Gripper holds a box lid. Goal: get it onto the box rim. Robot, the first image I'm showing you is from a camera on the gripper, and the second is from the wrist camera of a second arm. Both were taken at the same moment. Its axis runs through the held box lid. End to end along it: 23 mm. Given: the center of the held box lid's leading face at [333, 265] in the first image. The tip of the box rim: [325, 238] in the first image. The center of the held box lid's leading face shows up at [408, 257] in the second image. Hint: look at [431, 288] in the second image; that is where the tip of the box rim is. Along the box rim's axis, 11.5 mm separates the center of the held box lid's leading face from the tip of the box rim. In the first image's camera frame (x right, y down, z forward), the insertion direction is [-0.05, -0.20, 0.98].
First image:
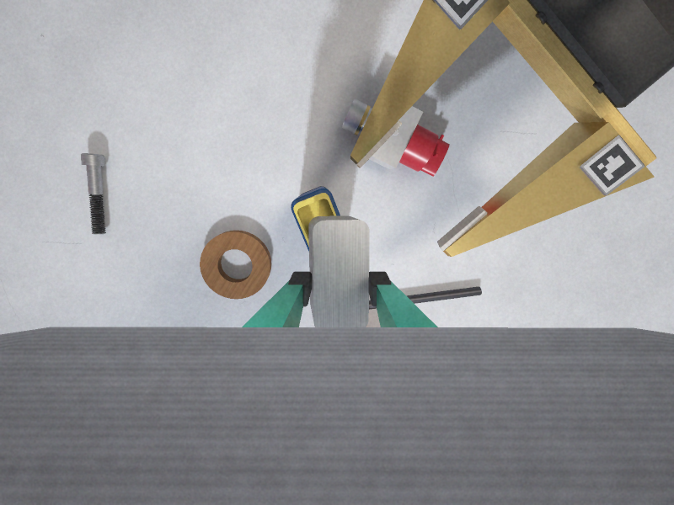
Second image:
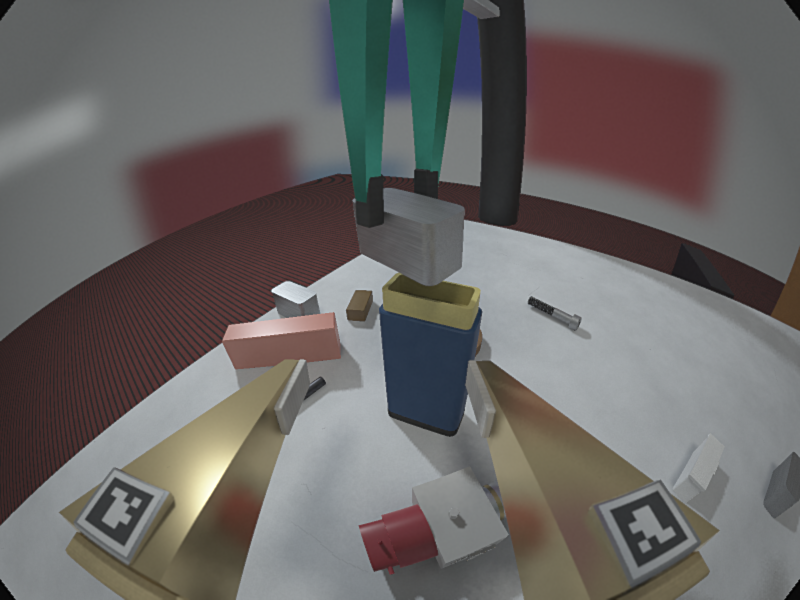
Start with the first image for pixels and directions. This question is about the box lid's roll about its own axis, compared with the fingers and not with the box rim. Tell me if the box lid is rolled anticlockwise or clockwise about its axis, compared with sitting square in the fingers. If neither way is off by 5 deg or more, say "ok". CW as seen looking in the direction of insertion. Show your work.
Across its leading end, its midline runs from [309, 265] to [357, 264]
Square in the fingers, that would run from [309, 265] to [357, 264]
So it's rolled about 0°
So: ok
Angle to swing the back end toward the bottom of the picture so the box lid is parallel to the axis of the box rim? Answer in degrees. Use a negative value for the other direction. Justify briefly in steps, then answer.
Leading end at [333, 265]
20 mm back along its center line: [340, 275]
If it were straight, that would be at [335, 277]
The difference has a component of 1.7 px toward the top of the picture
At about 2.64 px/mm, that's 1.7 / 2.64 = 0.6 mm
Its back end leans asin(0.6 / 20) = 2° that way, so its leading end points toward the bottom of the picture
So: 2
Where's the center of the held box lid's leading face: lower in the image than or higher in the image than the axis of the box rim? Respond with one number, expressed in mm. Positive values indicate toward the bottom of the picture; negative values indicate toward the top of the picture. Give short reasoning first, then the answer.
Leading end at [333, 265], box rim at [325, 238]
Gap along the axis ≈ 11.5 mm
Pushed straight on, it lands at [332, 259]
Its miss has a component of 21.2 px toward the bottom of the picture
Scale that way ≈ 2.18 px/mm
Offset = 21.2 / 2.18 = 9.7 mm
So: 9.7
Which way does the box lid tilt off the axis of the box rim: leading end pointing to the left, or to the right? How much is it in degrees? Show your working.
Leading end at [333, 265]
20 mm back along its center line: [340, 275]
If it were straight, that would be at [335, 277]
The difference has a component of 4.6 px to the right
At about 2.73 px/mm, that's 4.6 / 2.73 = 1.7 mm
Its back end leans asin(1.7 / 20) = 5° that way, so its leading end points to the left
So: 5 deg left
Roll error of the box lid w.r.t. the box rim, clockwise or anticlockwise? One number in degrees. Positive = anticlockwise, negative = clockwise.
-21
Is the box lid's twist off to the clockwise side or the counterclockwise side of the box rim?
clockwise
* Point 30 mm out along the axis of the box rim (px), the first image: [327, 250]
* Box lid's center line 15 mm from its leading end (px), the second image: [406, 222]
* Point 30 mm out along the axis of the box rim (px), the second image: [433, 216]
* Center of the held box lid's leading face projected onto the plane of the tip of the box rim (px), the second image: [408, 283]
